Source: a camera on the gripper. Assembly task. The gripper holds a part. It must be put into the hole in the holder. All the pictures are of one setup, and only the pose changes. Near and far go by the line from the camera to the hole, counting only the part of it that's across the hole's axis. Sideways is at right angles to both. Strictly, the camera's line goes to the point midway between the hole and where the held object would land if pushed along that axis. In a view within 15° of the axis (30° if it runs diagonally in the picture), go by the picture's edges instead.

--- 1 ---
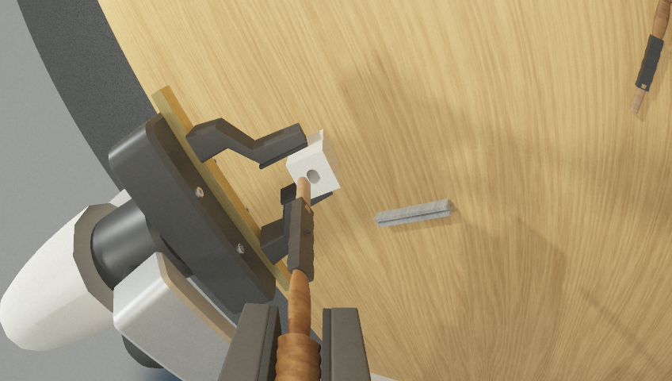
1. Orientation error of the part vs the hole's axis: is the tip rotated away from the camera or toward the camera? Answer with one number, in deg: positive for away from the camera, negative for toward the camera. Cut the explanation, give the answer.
-5
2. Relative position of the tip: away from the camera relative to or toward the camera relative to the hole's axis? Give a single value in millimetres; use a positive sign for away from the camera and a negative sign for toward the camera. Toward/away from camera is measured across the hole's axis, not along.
-2.2
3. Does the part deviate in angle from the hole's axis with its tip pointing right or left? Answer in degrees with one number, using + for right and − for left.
-3
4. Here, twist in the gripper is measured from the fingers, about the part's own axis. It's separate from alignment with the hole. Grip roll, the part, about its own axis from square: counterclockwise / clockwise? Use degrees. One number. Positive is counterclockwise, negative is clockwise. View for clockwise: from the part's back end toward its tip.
30
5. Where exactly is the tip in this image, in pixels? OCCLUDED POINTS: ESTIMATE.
[304, 182]
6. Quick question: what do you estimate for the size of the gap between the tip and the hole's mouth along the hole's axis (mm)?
9.5 mm

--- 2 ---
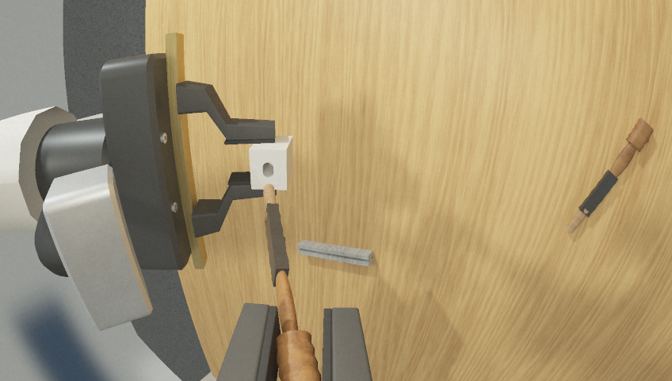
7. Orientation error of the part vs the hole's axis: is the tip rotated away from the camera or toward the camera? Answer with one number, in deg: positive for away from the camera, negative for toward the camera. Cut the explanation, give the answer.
-3
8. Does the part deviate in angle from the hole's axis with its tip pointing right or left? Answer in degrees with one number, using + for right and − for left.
-16
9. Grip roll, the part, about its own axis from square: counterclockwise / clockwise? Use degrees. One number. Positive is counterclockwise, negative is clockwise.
-11
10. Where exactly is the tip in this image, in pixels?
[268, 190]
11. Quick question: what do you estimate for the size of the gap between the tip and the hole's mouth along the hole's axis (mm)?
18.3 mm

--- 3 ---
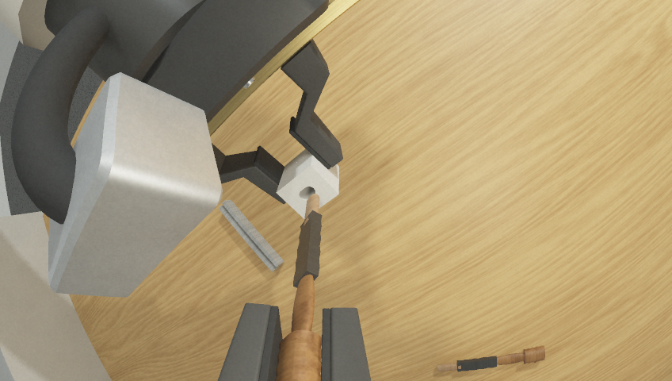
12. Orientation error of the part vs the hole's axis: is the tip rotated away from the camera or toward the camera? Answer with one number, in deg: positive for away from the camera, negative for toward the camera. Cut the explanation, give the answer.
1
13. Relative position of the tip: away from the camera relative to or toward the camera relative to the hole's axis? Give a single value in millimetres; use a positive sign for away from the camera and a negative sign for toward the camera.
2.3
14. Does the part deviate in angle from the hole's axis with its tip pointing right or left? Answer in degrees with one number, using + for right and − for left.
-1
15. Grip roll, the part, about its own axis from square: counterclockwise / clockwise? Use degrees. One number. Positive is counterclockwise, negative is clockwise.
-31
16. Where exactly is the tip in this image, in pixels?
[313, 199]
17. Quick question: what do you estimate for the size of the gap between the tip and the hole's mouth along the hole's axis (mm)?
0.2 mm

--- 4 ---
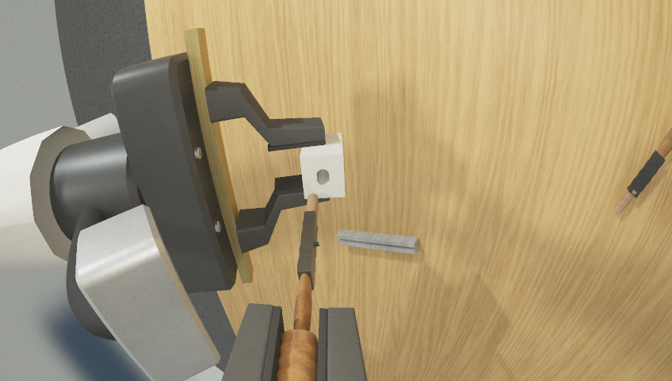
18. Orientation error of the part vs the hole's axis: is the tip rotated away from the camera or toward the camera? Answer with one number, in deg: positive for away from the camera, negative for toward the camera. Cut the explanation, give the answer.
0
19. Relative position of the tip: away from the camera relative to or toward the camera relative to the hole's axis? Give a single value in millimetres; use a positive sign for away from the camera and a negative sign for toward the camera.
9.1
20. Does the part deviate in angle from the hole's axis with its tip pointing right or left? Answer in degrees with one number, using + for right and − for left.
0
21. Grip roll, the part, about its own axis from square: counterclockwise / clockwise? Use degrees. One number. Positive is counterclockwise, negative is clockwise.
7
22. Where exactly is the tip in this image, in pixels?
[313, 199]
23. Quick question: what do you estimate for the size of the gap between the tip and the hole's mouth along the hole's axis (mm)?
2.6 mm

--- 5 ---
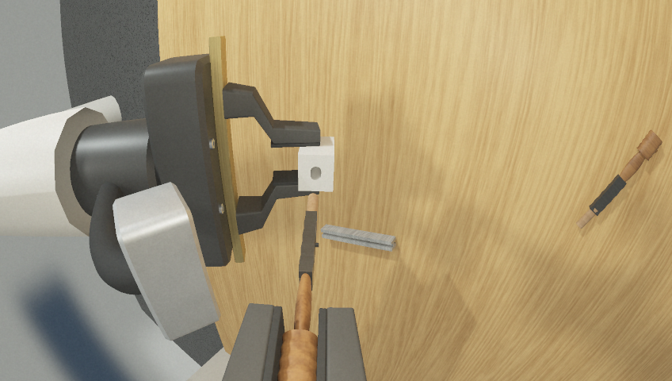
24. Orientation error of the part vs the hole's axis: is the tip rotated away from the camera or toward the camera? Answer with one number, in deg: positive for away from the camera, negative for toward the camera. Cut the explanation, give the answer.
0
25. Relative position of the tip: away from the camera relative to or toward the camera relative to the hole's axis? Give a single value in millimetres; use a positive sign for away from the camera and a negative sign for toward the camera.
0.0
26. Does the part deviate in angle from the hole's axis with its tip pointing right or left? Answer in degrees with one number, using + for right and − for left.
0
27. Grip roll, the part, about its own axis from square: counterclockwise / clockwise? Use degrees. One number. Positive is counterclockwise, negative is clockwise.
0
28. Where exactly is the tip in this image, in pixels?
[313, 199]
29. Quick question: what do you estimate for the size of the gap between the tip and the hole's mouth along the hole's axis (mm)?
23.9 mm
